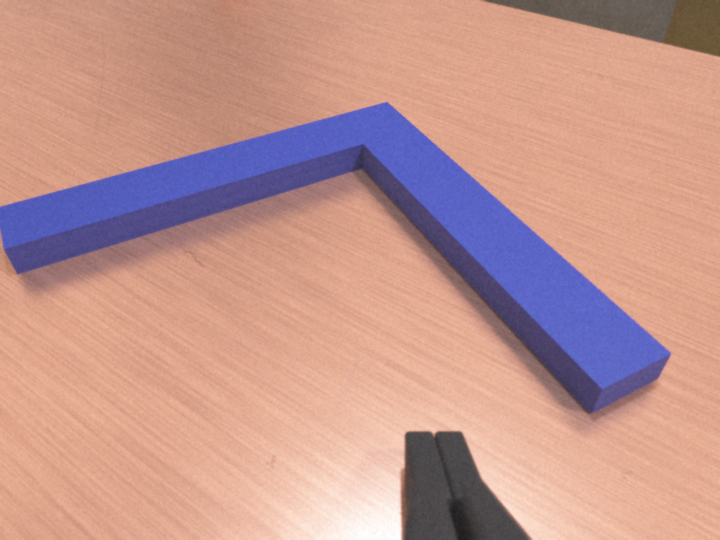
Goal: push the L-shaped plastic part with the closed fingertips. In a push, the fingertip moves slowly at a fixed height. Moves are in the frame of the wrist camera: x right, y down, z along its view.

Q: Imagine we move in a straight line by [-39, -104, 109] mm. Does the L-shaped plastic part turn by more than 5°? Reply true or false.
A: false

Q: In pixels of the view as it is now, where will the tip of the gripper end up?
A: [305, 121]

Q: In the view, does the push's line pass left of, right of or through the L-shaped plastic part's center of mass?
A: Through it

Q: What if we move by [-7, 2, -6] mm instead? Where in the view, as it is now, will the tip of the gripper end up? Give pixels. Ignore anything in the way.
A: [405, 480]
